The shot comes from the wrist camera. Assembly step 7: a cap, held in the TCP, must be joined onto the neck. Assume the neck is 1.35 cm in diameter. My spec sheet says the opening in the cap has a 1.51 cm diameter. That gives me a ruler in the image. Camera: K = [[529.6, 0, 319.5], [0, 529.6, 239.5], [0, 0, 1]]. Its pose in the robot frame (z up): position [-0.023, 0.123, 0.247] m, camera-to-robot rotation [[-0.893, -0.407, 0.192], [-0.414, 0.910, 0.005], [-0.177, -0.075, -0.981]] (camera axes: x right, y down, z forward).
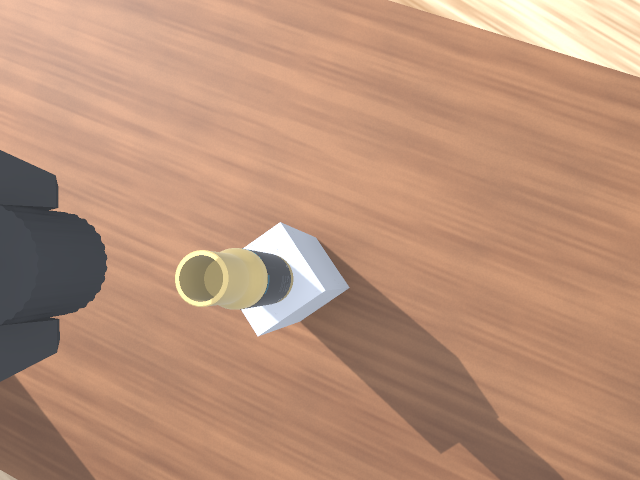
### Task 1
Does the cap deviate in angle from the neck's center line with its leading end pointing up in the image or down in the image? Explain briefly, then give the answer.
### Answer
Leading end at [60, 263]
10 mm back along its center line: [24, 264]
If it were straight, that would be at [24, 261]
The difference has a component of 2.7 px down in the image
At about 5.57 px/mm, that's 2.7 / 5.57 = 0.5 mm
Its back end leans asin(0.5 / 10) = 3° that way, so its leading end points up in the image
Final answer: Up
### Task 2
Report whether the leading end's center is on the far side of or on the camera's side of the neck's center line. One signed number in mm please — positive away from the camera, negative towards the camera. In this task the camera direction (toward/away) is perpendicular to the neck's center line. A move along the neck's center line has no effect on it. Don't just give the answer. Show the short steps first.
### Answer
Leading end at [60, 263], neck at [200, 278]
Gap along the axis ≈ 24.8 mm
Pushed straight on, it lands at [127, 266]
Its miss has a component of 74.1 px away from the camera
Scale that way ≈ 3.87 px/mm
Offset = 74.1 / 3.87 = 19.1 mm
Final answer: 19.1
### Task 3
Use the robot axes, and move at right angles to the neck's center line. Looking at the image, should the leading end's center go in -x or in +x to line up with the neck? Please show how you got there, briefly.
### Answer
Move down in the image ≈ 2.3 mm, along [-0.39, 0.92, 0.00]
Move away from the camera ≈ -19.2 mm, along [0.92, 0.39, 0.00]
x: 2.3 × -0.39 + -19.2 × 0.92 = -18.6 mm
Final answer: -x
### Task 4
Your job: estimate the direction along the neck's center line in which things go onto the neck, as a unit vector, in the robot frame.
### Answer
[0.00, 0.00, -1.00]
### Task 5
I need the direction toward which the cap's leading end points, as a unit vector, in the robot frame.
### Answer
[0.02, -0.04, -1.00]
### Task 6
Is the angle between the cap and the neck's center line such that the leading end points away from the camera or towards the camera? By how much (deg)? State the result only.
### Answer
0°
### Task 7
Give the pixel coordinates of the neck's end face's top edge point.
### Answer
[202, 250]
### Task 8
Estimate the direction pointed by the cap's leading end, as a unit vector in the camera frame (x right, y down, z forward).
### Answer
[0.18, 0.03, 0.98]
